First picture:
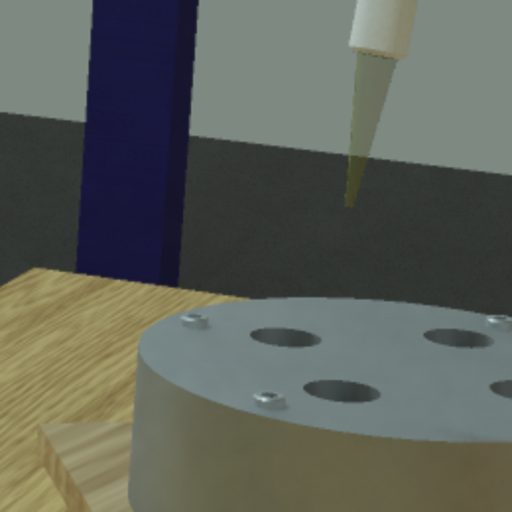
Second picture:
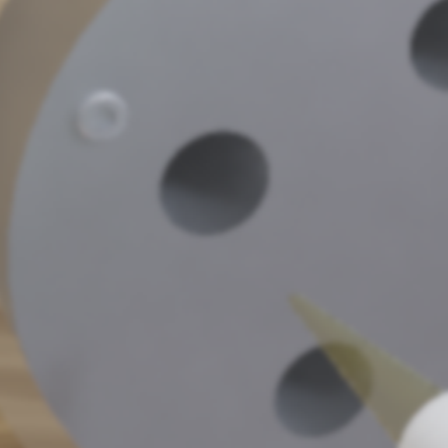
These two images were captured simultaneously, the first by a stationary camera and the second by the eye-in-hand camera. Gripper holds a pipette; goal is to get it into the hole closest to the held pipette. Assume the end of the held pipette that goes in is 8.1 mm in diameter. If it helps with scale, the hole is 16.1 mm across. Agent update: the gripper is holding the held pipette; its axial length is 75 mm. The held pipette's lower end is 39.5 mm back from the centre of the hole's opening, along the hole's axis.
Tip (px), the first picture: (349,207)
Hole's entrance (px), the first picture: (342,391)
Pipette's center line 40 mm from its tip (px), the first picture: (385,12)
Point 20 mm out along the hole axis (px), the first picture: (350,297)
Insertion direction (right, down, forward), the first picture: [-0.06, 0.98, 0.21]
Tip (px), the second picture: (293,298)
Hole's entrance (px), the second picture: (215,183)
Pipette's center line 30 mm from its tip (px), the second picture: (432,429)
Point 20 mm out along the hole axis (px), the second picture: (261,241)
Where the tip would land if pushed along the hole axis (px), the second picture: (196,175)
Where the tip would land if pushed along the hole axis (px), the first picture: (332,393)
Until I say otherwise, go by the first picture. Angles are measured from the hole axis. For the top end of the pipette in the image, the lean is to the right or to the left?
right
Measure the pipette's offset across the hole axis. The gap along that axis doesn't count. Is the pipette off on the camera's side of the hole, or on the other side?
the camera's side
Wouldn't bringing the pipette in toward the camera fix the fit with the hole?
No
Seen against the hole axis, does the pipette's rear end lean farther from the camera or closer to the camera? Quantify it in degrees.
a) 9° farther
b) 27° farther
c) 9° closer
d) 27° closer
a
